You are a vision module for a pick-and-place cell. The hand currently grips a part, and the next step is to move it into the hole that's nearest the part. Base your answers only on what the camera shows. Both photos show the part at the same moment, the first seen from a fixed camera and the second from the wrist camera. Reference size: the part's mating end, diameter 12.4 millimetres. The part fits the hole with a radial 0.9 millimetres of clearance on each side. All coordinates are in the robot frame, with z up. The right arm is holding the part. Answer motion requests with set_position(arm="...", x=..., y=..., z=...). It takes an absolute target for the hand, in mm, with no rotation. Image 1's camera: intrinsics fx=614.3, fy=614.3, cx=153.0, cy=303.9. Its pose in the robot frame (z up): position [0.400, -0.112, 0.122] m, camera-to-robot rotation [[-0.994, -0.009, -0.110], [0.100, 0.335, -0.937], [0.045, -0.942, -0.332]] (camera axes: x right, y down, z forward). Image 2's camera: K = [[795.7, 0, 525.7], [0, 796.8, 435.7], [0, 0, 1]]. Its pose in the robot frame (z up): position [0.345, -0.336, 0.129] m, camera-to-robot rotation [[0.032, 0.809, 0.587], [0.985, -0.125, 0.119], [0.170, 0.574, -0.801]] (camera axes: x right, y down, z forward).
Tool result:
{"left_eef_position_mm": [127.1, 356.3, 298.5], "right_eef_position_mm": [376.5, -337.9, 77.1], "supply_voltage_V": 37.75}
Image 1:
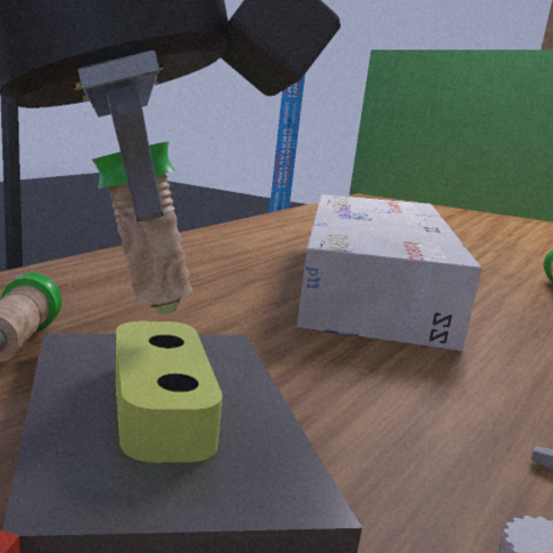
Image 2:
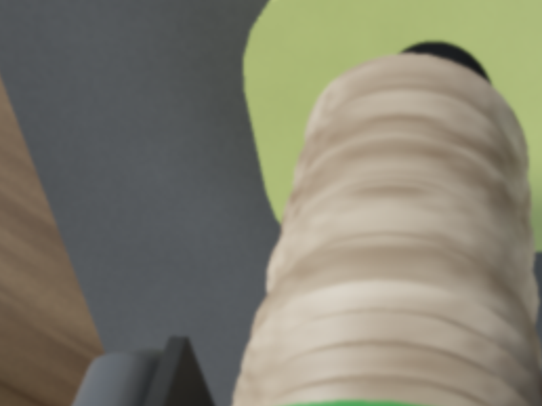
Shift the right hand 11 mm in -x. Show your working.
Now at [376.5, -337.9, 77.1]
Move by [-11.0, 0.0, 0.0]
x: 376.5 - 11.0 = 365.5
y: -337.9 + 0.0 = -337.9
z: 77.1 + 0.0 = 77.1
=> set_position(arm="right", x=365.5, y=-337.9, z=77.1)

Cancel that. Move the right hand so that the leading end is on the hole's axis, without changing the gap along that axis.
set_position(arm="right", x=376.6, y=-335.4, z=77.1)
